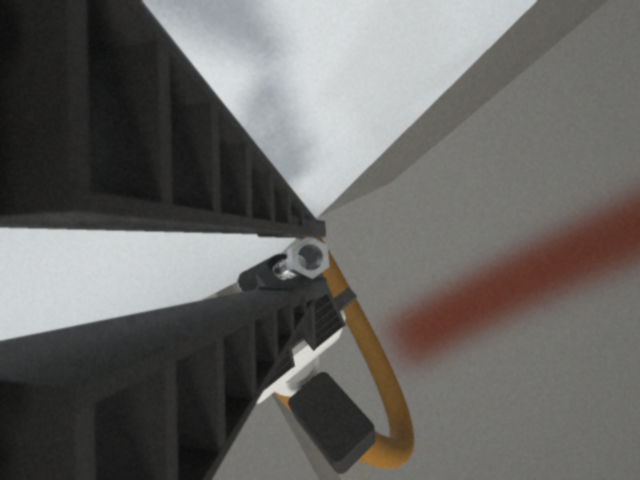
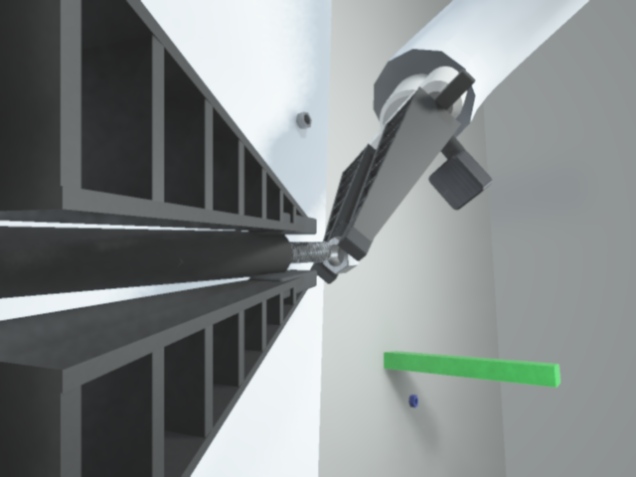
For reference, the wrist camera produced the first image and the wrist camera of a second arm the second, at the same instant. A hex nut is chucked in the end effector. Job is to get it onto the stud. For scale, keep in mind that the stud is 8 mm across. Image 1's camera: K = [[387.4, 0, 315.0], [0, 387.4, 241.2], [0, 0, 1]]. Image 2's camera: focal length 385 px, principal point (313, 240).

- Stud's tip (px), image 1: (296, 265)
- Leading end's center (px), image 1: (305, 259)
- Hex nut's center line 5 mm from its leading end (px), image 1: (309, 257)
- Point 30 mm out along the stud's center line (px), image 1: (324, 255)
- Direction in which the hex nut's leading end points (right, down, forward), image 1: [-0.30, 0.15, 0.94]
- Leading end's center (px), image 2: (335, 255)
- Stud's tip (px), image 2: (324, 251)
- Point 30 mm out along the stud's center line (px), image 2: (370, 250)
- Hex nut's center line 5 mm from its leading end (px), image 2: (343, 255)
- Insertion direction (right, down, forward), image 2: [-0.69, 0.00, -0.72]
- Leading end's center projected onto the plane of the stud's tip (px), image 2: (323, 256)
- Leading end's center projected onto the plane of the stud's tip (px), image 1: (299, 261)
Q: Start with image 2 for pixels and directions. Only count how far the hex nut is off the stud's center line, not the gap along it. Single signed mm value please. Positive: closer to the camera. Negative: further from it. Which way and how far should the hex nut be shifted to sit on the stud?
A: 0.7
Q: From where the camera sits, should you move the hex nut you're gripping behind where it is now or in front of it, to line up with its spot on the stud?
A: In front
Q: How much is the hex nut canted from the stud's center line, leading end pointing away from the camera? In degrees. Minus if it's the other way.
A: -1
